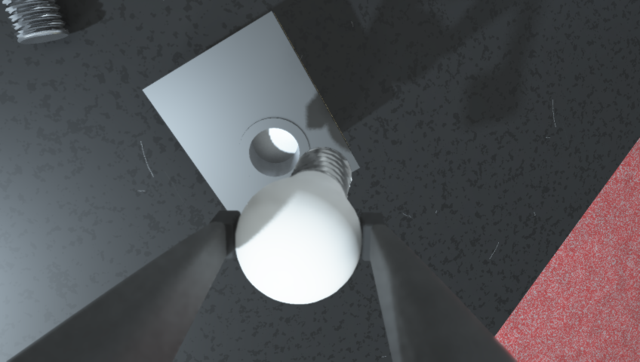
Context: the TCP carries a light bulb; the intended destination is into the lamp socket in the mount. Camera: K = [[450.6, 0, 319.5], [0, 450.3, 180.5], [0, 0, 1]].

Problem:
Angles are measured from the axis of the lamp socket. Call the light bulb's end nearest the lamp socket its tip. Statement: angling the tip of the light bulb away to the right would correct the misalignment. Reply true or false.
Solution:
false
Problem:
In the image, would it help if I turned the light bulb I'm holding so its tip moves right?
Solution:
No
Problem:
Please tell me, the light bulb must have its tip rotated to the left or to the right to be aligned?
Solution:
To the left.
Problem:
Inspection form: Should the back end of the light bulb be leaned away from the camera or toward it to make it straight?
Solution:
The back end should be leaned 7.3° toward the camera.
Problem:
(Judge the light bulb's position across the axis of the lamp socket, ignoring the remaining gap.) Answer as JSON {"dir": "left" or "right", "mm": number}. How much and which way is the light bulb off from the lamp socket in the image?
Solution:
{"dir": "right", "mm": 23.7}
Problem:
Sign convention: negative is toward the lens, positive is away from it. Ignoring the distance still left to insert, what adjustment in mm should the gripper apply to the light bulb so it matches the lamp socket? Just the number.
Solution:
1.7
